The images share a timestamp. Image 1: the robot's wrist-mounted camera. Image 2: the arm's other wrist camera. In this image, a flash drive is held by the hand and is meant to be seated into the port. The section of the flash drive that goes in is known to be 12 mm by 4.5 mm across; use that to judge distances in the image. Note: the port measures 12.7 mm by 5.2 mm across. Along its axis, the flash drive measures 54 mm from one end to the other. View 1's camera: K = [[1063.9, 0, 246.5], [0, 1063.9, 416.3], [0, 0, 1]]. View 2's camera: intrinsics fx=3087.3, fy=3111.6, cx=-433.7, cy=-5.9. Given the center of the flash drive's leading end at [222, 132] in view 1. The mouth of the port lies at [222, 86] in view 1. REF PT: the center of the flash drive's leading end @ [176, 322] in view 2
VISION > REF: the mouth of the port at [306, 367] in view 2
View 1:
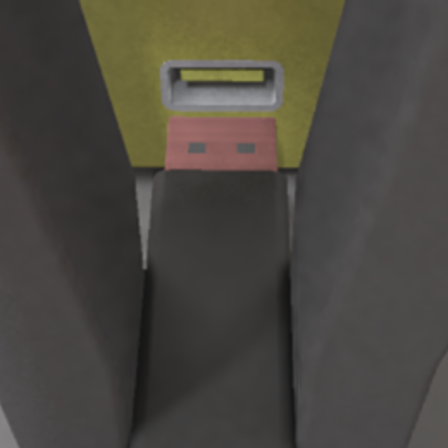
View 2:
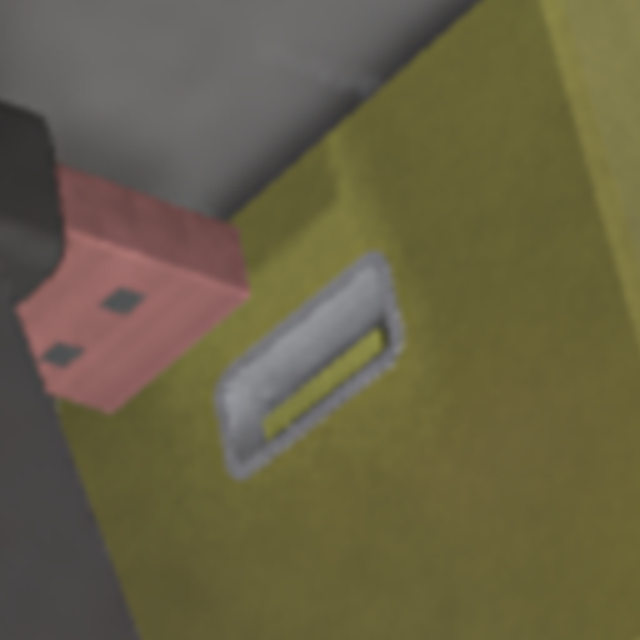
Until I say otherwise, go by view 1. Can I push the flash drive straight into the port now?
Yes. It's lined up and straight, so guide it straight in.
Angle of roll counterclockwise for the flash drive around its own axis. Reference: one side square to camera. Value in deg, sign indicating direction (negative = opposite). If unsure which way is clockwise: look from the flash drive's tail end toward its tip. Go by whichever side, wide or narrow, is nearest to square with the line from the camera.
2
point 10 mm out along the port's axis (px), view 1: [220, 139]
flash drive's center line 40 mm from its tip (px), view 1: [215, 409]
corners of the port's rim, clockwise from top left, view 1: [167, 66], [276, 67], [275, 105], [169, 104]
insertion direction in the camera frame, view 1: [0.00, -0.79, 0.61]
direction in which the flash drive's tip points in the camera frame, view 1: [0.00, -0.79, 0.61]
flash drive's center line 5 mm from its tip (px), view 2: [97, 295]
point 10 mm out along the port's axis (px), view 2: [152, 315]
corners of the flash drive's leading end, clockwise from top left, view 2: [102, 345], [241, 224], [255, 297], [112, 416]
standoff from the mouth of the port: 8 mm
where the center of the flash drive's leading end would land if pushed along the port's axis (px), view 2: [303, 364]
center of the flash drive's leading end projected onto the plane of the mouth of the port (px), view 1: [223, 88]
